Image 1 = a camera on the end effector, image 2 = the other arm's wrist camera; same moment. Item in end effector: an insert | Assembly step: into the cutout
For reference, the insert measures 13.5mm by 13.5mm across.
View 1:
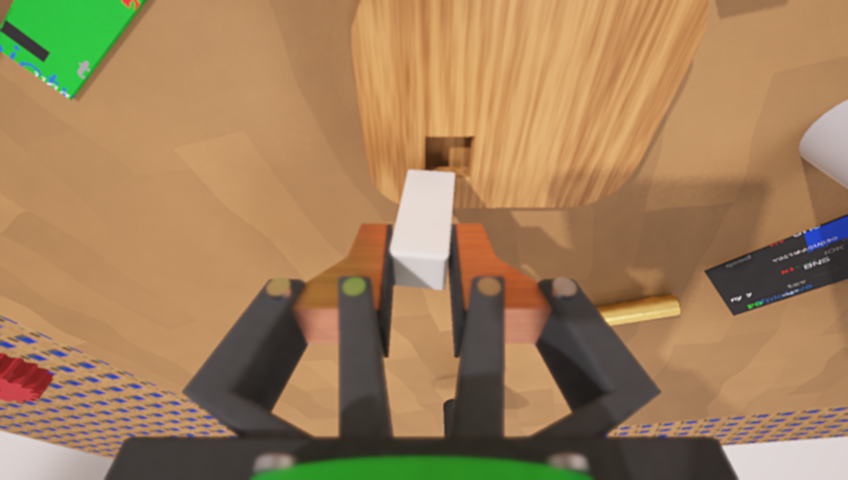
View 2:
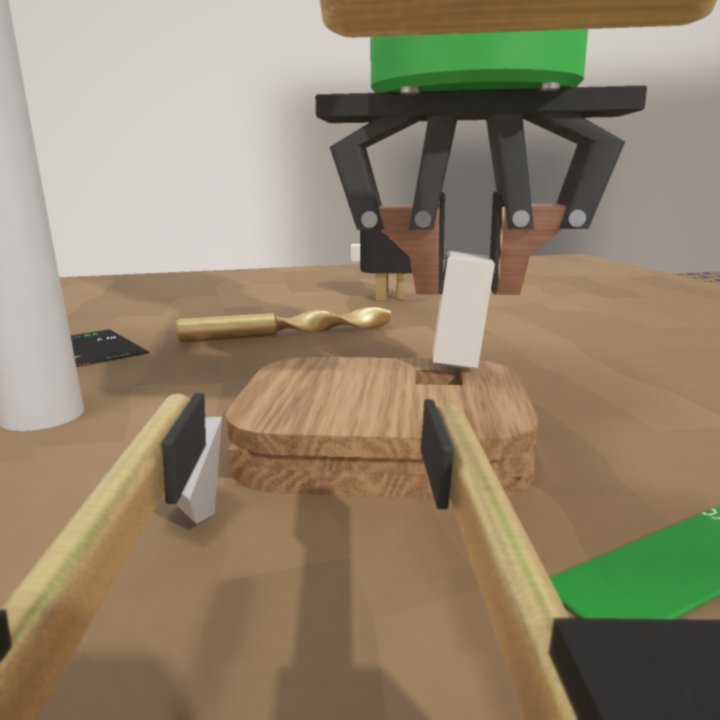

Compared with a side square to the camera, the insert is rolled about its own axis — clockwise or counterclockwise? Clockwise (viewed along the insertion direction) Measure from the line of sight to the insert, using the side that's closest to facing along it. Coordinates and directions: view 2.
counterclockwise
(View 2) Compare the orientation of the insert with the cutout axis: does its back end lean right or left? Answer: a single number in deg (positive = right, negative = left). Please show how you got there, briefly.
Tip at [454, 361]
30 mm back along its center line: [468, 265]
If it were straight, that would be at [457, 265]
The difference has a component of 11.2 px right
At about 3.38 px/mm, that's 11.2 / 3.38 = 3.3 mm
Its back end leans asin(3.3 / 30) = 6° that way, so its tip points left
=> 6
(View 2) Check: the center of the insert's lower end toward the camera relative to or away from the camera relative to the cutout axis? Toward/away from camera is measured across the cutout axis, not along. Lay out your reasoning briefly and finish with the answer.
View 2: tip at [454, 361], cutout at [438, 377]
View 1: tip at [431, 188], cutout at [448, 157]
Let g be the gap along the axis, d the offset away from view 2's camera, and s the offset to the right in view 2
s ≈ 4.6 mm
In view 2 it looks 5.2 mm out along the axis: 0.95 g + 0.32 d = 5.2
In view 1 it looks 8.3 mm out along the axis: 0.55 g + 0.82 d - 0.15 s = 8.3
Solving: g = 2.3 mm, d = 9.4 mm
=> away
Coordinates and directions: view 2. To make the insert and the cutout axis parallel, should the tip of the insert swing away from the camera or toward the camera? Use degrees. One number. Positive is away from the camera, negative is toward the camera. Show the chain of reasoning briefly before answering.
If it were straight, the insert would be seen about 73° from end-on
It's seen about 74° from end-on
Its back end leans 74 - 73 = 1° away from the camera, so its tip points toward the camera
=> 1
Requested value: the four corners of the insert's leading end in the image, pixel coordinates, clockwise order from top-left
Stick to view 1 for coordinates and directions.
[411, 170], [451, 173], [449, 204], [412, 201]
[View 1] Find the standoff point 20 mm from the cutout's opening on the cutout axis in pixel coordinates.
[453, 202]
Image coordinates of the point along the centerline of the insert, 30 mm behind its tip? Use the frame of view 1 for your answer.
[420, 263]
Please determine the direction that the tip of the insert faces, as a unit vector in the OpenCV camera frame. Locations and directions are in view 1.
[0.11, -0.73, 0.68]
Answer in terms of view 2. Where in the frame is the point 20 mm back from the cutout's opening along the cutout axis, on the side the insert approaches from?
[440, 312]
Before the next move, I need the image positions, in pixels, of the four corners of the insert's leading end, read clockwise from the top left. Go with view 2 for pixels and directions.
[435, 353], [471, 358], [474, 369], [435, 364]
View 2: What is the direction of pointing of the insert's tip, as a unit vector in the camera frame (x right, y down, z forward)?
[-0.10, 0.95, 0.29]
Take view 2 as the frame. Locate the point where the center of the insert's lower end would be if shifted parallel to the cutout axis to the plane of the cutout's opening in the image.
[453, 368]
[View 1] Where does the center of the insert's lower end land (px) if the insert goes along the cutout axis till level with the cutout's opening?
[431, 183]
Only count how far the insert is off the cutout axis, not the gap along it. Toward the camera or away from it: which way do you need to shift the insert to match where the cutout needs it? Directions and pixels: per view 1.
Toward
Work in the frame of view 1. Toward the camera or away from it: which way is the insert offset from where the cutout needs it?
Away
